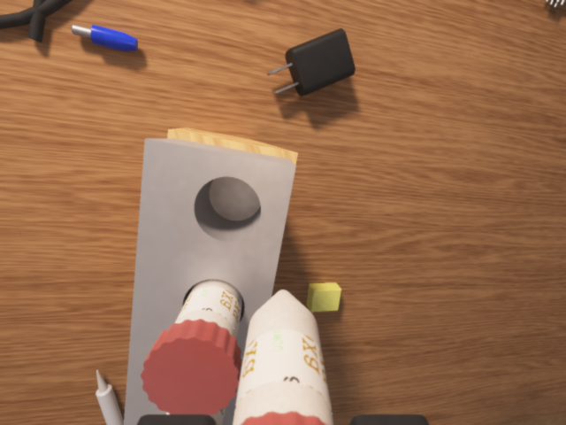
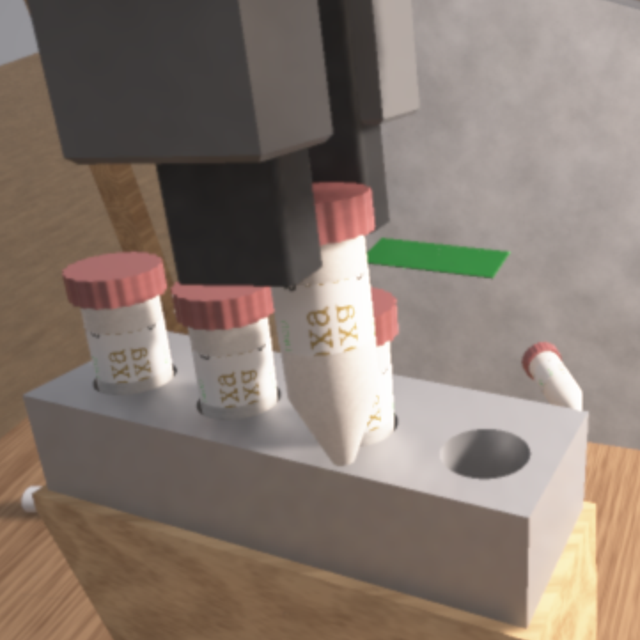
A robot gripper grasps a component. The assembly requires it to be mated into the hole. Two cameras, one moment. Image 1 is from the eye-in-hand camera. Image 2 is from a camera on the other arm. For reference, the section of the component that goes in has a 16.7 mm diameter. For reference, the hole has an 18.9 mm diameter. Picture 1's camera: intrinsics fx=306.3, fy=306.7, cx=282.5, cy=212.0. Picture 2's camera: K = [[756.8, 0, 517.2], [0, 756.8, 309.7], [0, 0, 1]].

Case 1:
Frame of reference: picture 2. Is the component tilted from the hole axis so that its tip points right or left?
Right
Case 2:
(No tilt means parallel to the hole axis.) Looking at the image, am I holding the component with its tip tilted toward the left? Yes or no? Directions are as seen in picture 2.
No
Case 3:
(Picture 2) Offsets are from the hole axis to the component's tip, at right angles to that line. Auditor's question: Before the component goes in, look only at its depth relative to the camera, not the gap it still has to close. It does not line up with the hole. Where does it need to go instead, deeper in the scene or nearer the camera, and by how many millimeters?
Deeper in the scene, 7.0 mm
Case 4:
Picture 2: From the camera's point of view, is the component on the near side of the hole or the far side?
The near side.
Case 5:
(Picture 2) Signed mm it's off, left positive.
28.2 mm
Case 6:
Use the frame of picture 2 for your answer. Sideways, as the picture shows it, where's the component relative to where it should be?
Too far left
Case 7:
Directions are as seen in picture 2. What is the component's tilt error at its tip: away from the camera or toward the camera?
The tip is off by 3.5° toward the camera.
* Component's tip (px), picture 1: [283, 296]
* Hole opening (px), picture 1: [227, 209]
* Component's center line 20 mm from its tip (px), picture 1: [283, 345]
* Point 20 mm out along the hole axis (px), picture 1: [215, 230]
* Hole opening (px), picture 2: [485, 452]
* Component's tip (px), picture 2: [343, 460]
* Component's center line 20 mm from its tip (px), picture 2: [330, 364]
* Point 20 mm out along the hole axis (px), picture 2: [485, 366]
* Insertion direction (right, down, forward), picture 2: [-0.01, 0.92, 0.38]
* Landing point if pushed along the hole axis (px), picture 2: [345, 482]
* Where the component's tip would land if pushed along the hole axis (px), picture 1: [282, 287]
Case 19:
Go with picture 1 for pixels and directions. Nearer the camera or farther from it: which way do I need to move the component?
Nearer the camera.
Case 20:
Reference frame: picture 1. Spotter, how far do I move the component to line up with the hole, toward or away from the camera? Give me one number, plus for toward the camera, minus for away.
+22.4 mm
